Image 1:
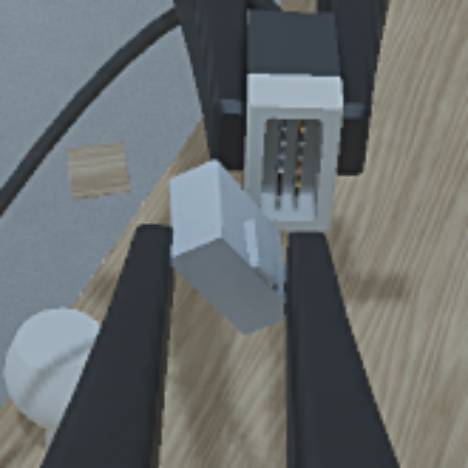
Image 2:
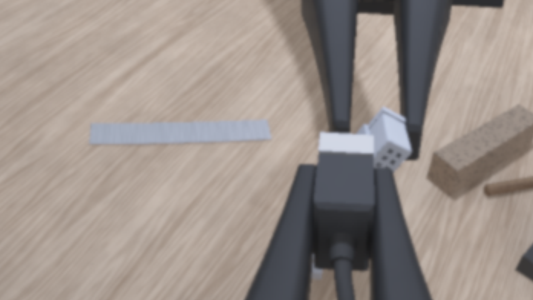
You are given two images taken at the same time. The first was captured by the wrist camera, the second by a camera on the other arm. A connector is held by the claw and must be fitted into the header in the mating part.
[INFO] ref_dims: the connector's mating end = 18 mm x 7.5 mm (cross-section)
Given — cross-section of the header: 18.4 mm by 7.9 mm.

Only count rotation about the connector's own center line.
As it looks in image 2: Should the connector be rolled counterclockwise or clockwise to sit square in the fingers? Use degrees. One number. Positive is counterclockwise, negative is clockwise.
32
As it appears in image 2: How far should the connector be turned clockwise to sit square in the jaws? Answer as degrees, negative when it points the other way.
-32
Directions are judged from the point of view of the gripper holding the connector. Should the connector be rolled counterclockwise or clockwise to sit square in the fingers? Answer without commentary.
Clockwise
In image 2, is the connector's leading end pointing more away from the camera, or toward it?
Toward
